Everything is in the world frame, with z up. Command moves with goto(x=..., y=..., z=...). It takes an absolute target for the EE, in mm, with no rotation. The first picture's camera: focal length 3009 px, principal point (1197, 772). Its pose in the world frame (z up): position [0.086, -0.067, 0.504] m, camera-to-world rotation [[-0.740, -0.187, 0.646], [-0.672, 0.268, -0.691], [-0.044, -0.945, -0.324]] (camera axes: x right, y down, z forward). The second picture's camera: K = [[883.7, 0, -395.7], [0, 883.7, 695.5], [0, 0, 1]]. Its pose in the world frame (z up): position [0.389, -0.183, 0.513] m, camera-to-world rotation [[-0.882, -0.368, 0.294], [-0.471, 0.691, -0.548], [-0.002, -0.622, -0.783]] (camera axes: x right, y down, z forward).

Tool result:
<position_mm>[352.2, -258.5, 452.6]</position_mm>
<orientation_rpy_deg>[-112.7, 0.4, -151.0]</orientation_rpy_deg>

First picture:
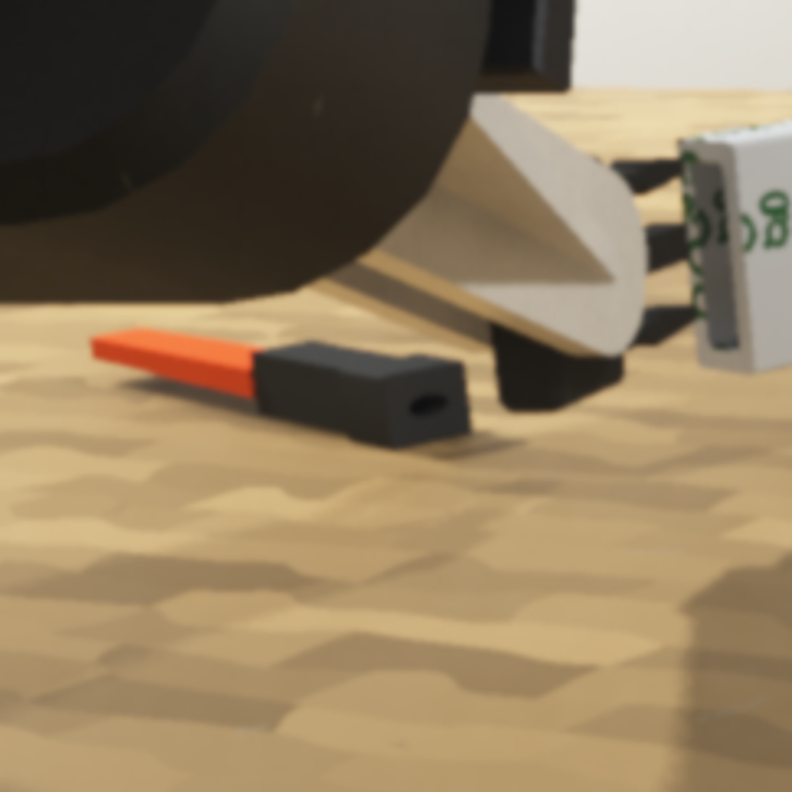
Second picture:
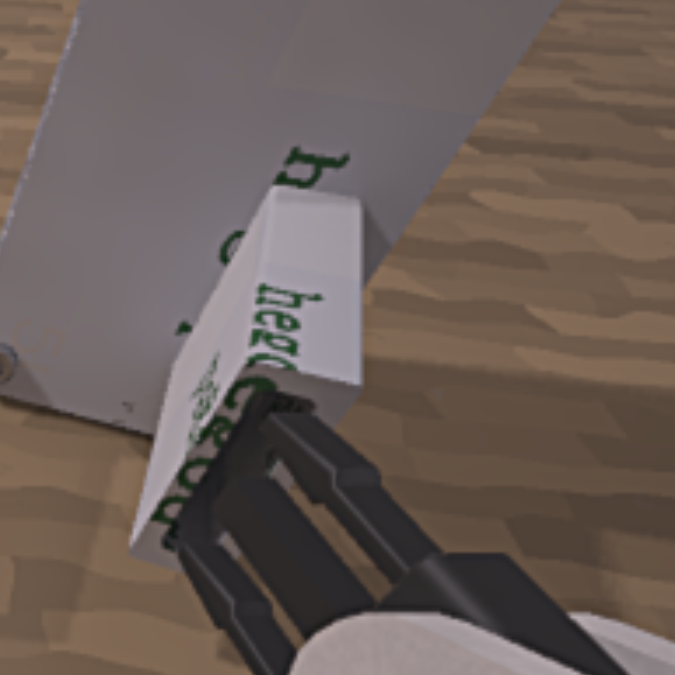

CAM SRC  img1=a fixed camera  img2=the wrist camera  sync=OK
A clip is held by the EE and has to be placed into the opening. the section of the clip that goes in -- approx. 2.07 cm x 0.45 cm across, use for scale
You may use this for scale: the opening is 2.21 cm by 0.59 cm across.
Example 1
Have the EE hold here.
goto(x=352.2, y=-258.5, z=452.6)

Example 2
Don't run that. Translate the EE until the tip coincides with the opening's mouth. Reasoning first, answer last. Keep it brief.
Now at [352.2, -258.5, 452.6]
Move by [-0.1, -5.8, -2.8]
x: 352.2 - 0.1 = 352.1
y: -258.5 - 5.8 = -264.3
z: 452.6 - 2.8 = 449.8
Final answer: goto(x=352.1, y=-264.3, z=449.8)

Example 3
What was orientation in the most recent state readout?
[-112.7, 0.4, -151.0]
